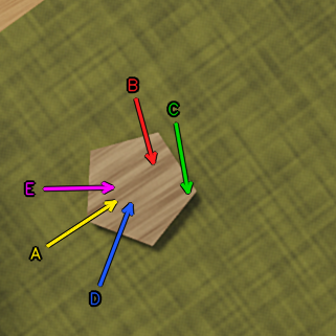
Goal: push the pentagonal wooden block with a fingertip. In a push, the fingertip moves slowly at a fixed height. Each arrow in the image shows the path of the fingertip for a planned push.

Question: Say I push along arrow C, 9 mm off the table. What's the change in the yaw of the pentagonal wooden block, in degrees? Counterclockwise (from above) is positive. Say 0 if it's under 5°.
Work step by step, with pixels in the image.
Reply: The push goes from [176, 124] to [188, 191].
In the image, it goes mostly down.
The center of mass is at [137, 188].
The push's line passes right of the center of mass.
Pushing down, right of the center of mass, turns it clockwise.
Answer: -18
